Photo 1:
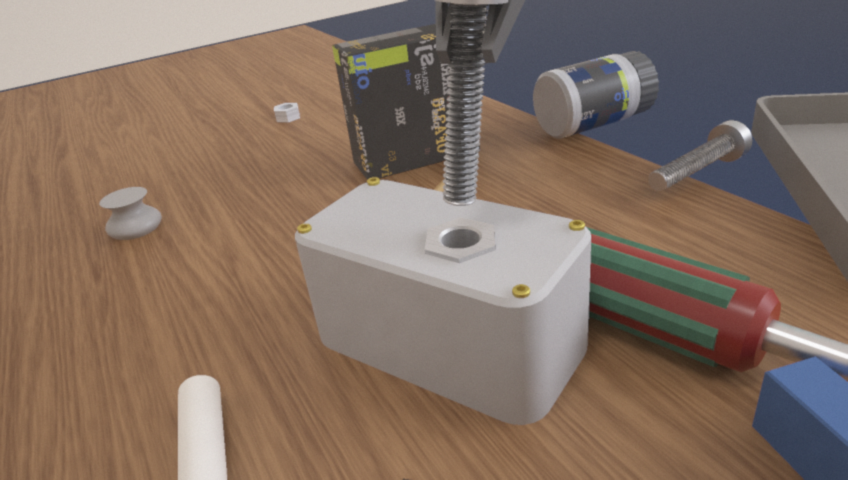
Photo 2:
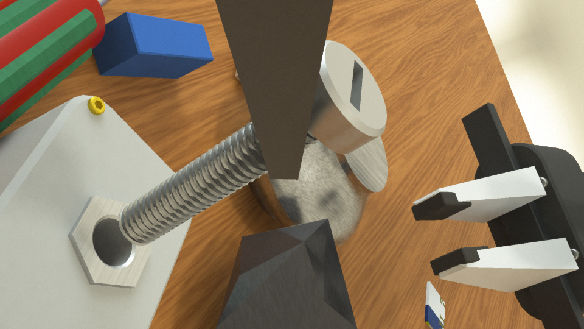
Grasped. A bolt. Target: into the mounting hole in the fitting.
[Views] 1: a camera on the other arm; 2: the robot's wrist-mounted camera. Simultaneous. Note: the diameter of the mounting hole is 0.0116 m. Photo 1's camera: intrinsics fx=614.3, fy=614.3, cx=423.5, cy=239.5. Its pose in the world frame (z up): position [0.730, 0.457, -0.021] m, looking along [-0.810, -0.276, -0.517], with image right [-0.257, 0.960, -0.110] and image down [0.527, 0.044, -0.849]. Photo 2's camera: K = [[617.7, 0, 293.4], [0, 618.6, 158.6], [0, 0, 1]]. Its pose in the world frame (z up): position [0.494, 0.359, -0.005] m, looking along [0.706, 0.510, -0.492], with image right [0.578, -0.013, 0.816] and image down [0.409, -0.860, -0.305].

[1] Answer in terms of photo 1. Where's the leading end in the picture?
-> [459, 199]
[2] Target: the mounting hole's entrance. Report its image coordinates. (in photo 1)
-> [460, 236]
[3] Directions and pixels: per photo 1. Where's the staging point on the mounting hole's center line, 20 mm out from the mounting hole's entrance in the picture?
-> [454, 176]
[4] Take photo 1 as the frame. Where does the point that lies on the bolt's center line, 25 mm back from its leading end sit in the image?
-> [463, 115]
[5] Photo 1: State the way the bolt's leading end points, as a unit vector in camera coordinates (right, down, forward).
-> [-0.03, 0.89, 0.45]
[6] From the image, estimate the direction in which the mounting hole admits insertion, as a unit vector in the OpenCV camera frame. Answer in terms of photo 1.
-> [0.11, 0.85, 0.52]
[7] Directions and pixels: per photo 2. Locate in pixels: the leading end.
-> [136, 225]
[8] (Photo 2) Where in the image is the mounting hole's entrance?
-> [114, 241]
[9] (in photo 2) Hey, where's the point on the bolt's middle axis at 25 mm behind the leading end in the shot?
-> [211, 177]
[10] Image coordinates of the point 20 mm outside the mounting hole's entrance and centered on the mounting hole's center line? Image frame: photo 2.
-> [176, 219]
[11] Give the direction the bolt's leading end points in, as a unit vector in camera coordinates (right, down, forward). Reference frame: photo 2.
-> [-0.74, 0.44, 0.51]
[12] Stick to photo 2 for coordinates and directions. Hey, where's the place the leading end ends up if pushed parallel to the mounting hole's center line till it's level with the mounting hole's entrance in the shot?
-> [104, 237]
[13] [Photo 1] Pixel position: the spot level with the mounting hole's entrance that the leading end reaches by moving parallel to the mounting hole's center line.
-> [462, 231]
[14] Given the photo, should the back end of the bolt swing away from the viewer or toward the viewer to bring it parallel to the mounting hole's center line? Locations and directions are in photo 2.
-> Away
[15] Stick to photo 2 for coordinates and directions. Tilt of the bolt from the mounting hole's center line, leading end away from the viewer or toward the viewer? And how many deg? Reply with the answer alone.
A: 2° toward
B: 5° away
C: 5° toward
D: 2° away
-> D
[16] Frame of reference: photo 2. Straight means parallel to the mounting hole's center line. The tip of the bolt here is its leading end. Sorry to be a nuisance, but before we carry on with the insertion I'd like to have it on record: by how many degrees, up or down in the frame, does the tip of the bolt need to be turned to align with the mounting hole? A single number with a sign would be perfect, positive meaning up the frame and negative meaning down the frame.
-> +9°
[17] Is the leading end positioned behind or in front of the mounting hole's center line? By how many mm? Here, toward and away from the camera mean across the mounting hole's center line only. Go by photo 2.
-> 2.7 mm in front
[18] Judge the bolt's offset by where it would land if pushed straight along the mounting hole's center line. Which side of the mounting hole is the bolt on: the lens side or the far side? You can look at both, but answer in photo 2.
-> the lens side
